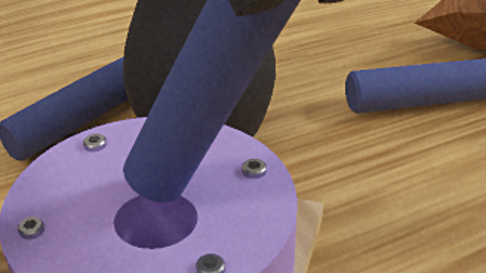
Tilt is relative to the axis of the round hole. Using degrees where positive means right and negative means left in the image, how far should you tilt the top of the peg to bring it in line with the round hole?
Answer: -25°
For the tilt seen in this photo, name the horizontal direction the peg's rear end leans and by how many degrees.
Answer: Right, 25°
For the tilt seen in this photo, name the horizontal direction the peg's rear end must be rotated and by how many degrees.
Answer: Left, 25°
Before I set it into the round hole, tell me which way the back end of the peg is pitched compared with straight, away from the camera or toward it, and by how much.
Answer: Toward the camera by 12°
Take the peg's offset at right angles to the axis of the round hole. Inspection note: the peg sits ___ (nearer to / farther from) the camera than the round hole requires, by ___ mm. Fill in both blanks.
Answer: Farther from, 9 mm
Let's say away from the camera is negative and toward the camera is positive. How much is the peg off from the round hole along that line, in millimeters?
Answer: -9 mm
